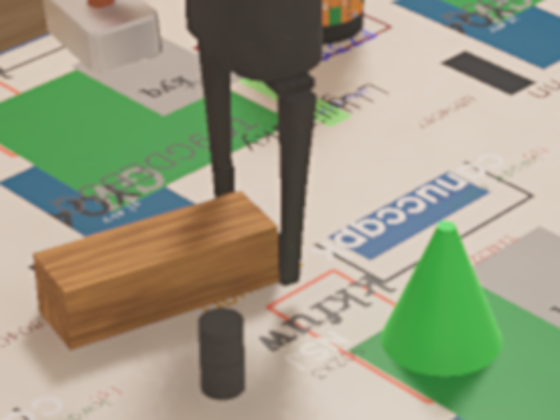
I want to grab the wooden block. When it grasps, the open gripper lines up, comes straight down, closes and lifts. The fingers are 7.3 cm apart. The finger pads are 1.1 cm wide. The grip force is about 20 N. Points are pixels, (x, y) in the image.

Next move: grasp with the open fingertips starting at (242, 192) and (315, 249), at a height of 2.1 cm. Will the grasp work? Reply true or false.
false
